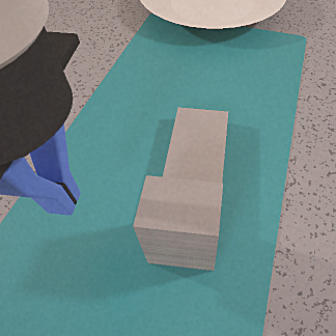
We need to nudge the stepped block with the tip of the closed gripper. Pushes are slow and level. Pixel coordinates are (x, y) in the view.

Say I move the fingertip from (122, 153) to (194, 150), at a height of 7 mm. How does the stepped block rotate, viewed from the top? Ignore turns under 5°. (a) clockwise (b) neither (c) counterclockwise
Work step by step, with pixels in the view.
In the view, it goes mostly right.
The center of mass is at (189, 193). Projected to the push's height, it's at (189, 202).
The push's line passes above the center of mass.
Pushing right, above the center of mass, turns it clockwise.
Answer: a
